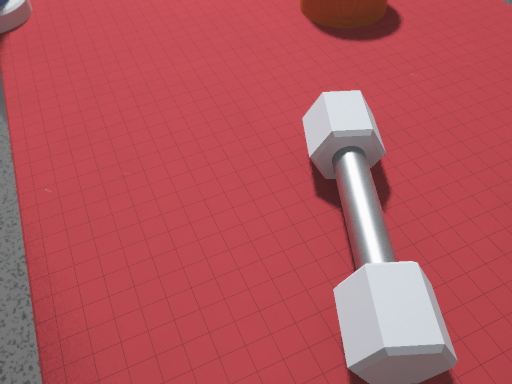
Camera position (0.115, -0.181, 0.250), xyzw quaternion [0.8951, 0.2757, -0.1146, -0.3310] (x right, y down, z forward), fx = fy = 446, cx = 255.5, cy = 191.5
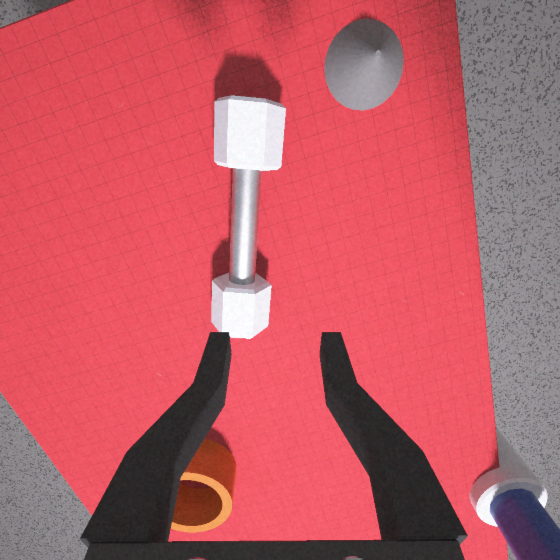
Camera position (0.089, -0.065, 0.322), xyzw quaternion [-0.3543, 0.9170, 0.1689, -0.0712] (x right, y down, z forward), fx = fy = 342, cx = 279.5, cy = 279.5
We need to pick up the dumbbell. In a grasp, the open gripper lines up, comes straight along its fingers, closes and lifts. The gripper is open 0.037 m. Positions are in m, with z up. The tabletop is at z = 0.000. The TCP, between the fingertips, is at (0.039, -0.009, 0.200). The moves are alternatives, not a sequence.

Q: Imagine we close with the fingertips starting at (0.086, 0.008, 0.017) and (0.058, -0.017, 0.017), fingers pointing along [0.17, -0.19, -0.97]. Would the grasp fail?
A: No

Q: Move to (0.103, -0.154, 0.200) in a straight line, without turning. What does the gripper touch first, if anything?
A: Nothing

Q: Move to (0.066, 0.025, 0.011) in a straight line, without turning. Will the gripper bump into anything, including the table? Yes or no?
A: Yes
